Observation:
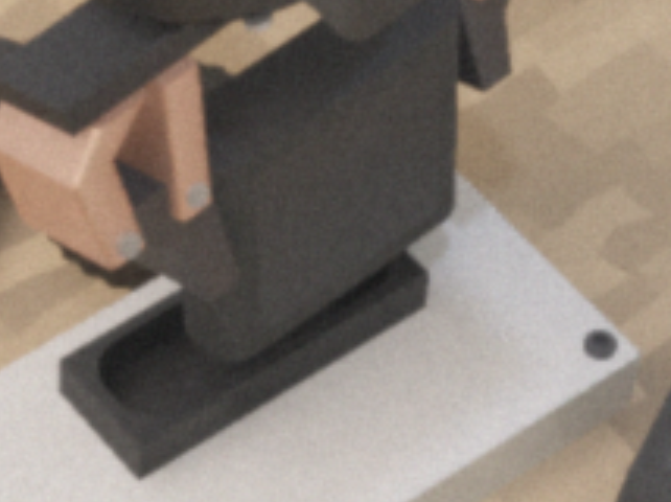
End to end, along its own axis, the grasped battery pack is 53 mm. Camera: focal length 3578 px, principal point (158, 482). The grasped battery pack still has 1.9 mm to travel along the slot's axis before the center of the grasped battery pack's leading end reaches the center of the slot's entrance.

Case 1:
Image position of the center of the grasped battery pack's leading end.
(322, 261)
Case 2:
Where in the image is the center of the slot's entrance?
(246, 314)
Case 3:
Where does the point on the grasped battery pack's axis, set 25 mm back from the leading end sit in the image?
(319, 174)
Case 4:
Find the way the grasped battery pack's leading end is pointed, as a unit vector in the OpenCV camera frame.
[0.06, 0.57, 0.82]
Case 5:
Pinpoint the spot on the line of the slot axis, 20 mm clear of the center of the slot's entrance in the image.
(250, 246)
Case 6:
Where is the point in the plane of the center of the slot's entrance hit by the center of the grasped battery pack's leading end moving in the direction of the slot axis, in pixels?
(321, 267)
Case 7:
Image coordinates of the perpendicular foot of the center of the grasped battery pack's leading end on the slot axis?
(246, 307)
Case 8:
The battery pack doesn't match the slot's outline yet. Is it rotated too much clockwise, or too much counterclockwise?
It's rotated too much counterclockwise.
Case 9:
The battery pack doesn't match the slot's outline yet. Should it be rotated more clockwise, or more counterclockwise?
It should be rotated more clockwise.
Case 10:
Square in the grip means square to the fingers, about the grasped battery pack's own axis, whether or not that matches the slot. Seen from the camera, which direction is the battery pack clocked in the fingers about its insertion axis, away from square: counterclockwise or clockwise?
clockwise
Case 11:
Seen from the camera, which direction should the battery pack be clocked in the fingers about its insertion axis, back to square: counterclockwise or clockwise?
counterclockwise
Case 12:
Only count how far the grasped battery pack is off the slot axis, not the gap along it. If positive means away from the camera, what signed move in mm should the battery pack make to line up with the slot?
-12 mm
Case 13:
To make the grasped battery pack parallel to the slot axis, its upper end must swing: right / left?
right
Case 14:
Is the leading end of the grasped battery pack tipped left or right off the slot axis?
right
